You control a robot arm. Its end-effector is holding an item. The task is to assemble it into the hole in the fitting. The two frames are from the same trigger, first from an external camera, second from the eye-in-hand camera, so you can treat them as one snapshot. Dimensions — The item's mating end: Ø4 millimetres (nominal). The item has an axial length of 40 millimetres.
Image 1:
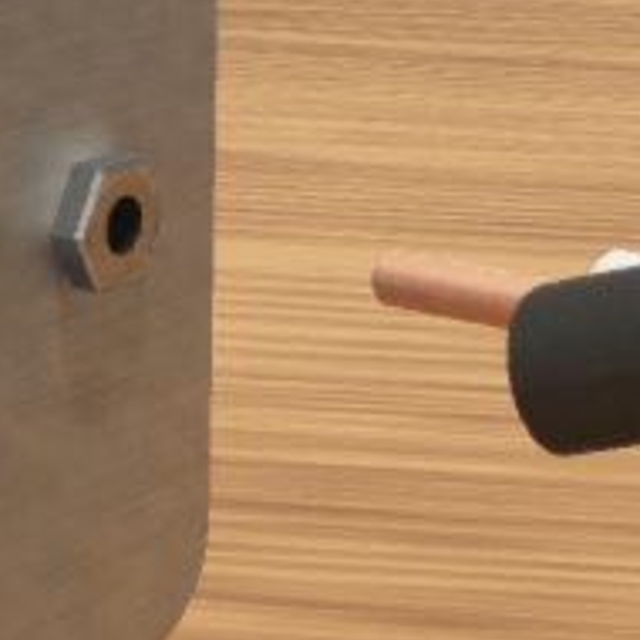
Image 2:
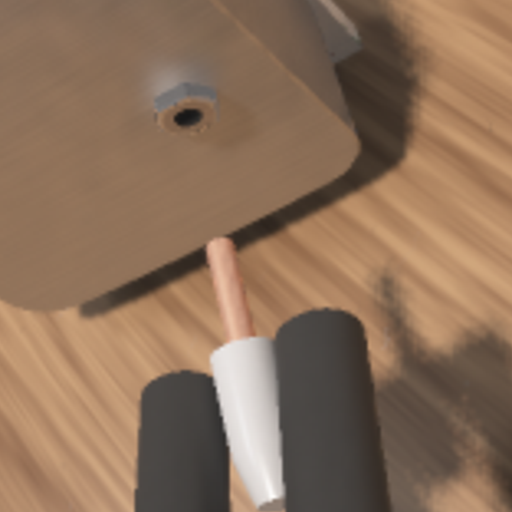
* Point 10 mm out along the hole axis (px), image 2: (200, 169)
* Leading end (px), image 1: (382, 276)
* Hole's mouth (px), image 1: (123, 225)
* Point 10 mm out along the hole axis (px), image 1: (231, 247)
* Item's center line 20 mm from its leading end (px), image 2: (248, 366)
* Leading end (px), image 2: (218, 242)

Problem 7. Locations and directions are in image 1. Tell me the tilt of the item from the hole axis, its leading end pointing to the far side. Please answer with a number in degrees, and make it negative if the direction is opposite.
0
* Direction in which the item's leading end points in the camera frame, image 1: [-0.81, -0.24, 0.53]
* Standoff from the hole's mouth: 23.0 mm
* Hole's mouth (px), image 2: (188, 117)
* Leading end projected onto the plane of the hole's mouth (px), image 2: (189, 116)
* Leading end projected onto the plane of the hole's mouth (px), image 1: (126, 224)
